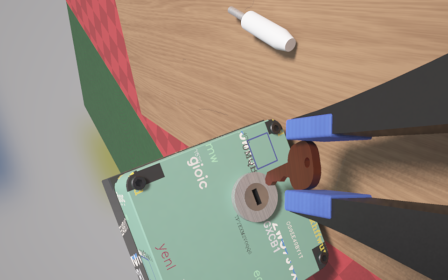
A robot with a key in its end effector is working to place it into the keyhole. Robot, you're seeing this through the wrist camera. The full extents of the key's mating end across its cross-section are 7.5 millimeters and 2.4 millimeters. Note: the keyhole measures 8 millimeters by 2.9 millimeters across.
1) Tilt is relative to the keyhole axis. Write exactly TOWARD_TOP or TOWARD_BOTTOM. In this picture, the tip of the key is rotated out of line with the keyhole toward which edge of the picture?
TOWARD_BOTTOM
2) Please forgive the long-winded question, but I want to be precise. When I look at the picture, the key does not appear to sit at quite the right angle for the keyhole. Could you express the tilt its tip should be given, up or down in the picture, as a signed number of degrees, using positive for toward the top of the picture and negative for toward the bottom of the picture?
+8°
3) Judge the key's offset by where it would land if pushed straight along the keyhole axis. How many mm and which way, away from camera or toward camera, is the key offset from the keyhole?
2.0 mm away from the camera.
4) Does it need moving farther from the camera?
No.
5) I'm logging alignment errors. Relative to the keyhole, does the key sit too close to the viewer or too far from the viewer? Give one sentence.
It sits too far from the viewer.
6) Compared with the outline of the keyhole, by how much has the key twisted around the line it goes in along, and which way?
Clockwise, 22°.
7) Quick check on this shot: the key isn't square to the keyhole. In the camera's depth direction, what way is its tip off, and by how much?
Away from the camera, 5°
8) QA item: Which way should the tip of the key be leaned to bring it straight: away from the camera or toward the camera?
The tip should be leaned 5° toward the camera.
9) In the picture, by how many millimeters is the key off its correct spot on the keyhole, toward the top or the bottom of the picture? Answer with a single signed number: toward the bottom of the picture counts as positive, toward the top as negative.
-7.3 mm
